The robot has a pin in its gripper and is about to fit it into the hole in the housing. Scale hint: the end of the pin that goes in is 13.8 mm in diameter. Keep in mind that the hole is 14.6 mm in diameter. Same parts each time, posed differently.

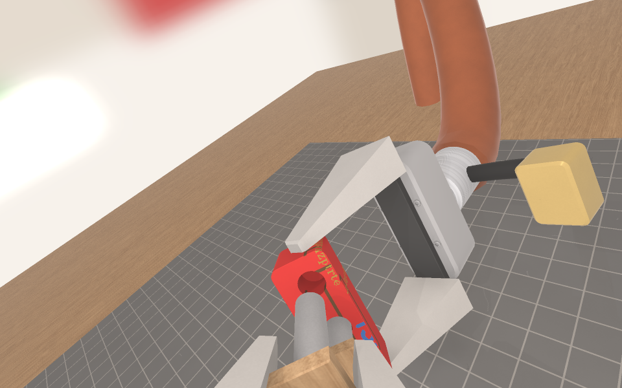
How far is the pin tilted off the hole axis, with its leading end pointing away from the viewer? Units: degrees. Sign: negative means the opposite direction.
-2.9

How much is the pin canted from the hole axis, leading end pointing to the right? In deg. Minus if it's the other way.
-4.9

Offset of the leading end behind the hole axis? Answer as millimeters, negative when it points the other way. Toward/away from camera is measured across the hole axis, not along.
4
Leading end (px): (310, 304)
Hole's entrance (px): (311, 284)
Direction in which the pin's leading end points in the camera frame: [-0.03, -0.28, 0.96]
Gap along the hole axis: 12 mm

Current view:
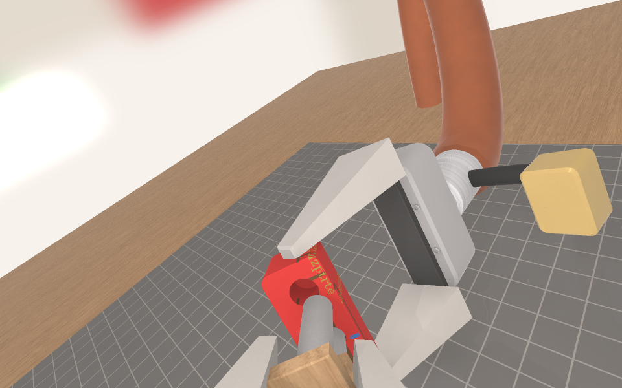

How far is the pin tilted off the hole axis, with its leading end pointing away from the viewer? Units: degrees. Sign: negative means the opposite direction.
0.0

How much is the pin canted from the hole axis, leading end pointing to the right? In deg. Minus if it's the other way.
0.0

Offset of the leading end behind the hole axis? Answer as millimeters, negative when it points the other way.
5
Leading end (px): (317, 308)
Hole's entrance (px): (304, 292)
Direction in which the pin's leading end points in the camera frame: [0.05, -0.23, 0.97]
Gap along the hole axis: 3 mm

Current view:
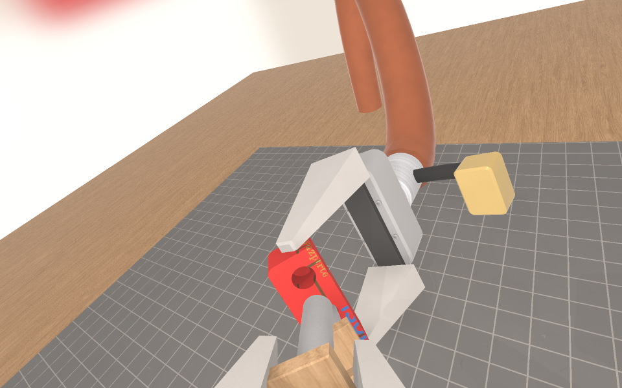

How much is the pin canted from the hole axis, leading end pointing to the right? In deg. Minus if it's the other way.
11.0

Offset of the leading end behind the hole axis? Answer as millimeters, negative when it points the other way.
-3
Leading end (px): (317, 308)
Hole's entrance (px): (304, 277)
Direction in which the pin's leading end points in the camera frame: [0.05, -0.23, 0.97]
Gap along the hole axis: 36 mm

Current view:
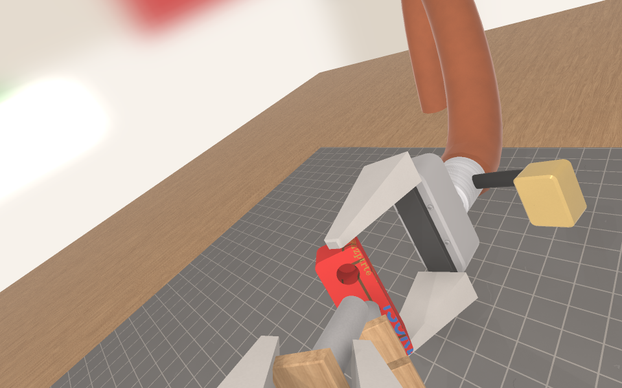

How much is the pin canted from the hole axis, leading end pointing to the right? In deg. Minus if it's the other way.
21.9

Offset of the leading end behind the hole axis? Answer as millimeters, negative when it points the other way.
-8
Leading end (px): (354, 309)
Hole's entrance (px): (348, 274)
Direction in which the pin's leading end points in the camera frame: [0.42, -0.25, 0.87]
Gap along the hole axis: 49 mm

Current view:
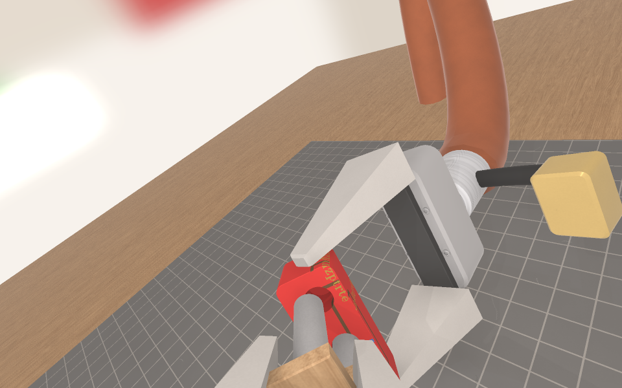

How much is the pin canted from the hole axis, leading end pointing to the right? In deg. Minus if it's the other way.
-5.5

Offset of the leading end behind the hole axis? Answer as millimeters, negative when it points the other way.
1
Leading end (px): (308, 307)
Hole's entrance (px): (318, 300)
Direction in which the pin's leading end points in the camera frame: [-0.05, -0.24, 0.97]
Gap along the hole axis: 4 mm

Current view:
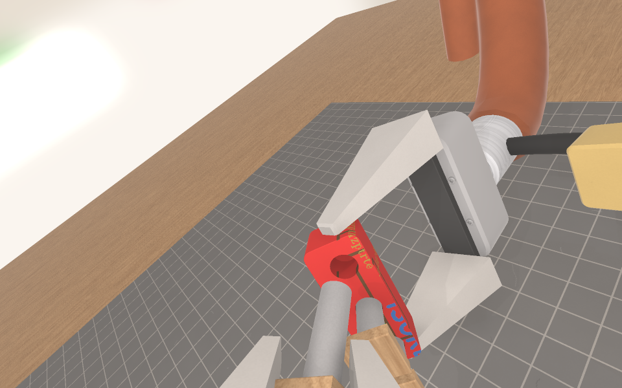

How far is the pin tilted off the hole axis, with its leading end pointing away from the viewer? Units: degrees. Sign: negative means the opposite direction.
-14.6

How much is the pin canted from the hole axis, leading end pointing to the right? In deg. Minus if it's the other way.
5.8

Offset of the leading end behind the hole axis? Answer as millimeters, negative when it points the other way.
0
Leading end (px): (336, 290)
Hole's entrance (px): (344, 266)
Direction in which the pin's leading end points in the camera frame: [0.20, -0.58, 0.79]
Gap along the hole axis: 19 mm

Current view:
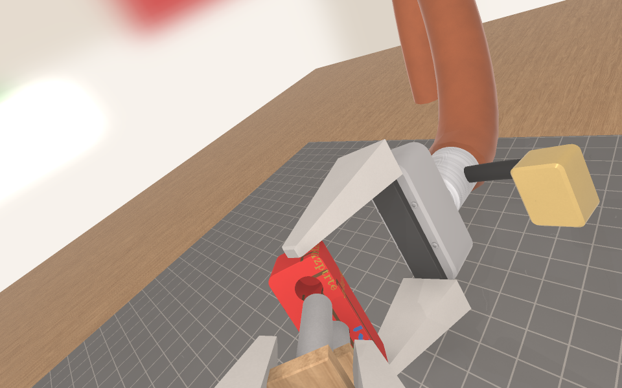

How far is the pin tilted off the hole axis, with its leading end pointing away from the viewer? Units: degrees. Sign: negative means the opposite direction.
-1.1

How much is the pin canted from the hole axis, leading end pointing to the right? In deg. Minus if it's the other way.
0.0

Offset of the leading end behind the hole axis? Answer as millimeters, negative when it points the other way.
1
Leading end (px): (317, 306)
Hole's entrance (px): (309, 289)
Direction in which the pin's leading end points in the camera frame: [0.05, -0.25, 0.97]
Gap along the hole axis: 12 mm

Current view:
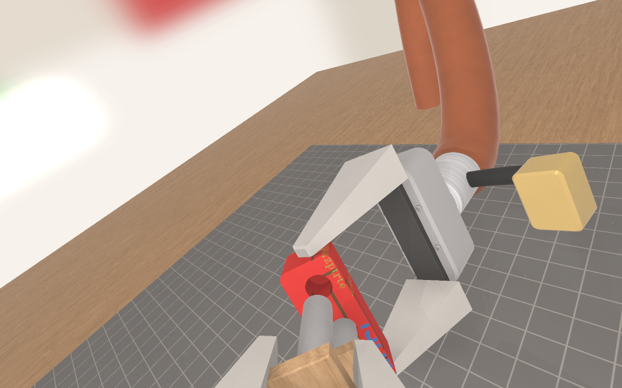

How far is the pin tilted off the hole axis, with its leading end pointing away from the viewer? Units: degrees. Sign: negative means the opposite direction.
0.0

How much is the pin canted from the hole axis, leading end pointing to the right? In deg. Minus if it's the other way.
0.0

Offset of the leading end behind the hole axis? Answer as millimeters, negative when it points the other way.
0
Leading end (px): (317, 308)
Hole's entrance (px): (318, 287)
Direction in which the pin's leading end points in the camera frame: [0.05, -0.23, 0.97]
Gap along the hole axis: 19 mm
